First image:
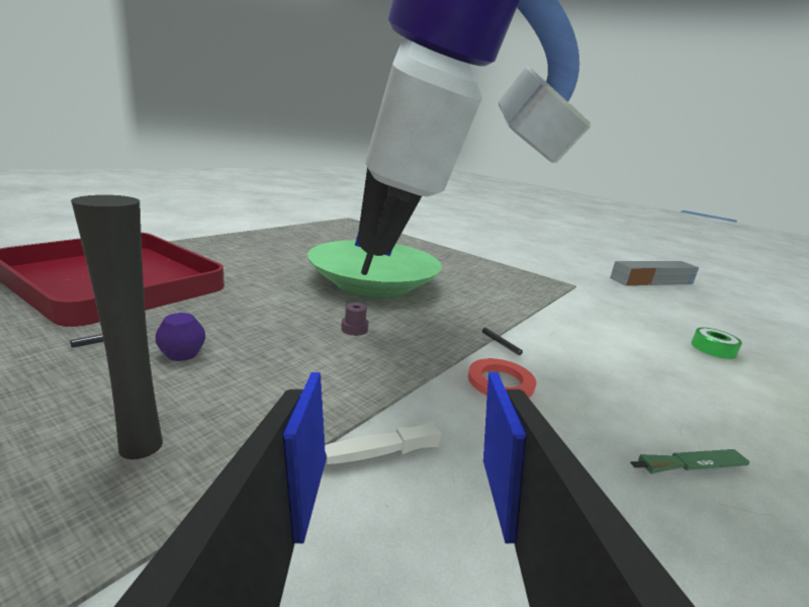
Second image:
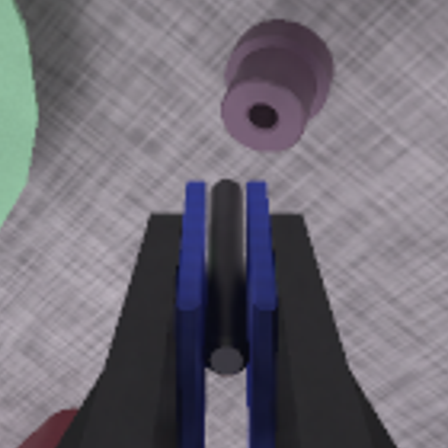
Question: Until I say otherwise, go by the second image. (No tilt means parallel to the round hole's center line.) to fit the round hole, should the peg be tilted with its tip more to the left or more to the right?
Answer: right

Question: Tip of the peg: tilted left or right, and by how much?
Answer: Left by 10°

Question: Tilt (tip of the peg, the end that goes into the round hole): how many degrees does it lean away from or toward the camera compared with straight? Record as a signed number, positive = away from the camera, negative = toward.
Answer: 16°

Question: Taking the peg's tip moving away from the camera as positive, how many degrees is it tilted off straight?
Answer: 16°

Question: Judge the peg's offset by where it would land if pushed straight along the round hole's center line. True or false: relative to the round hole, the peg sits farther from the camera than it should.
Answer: False

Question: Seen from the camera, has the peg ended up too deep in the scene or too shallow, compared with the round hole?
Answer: Too shallow

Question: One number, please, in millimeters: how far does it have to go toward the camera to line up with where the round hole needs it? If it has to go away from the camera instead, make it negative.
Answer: -3 mm
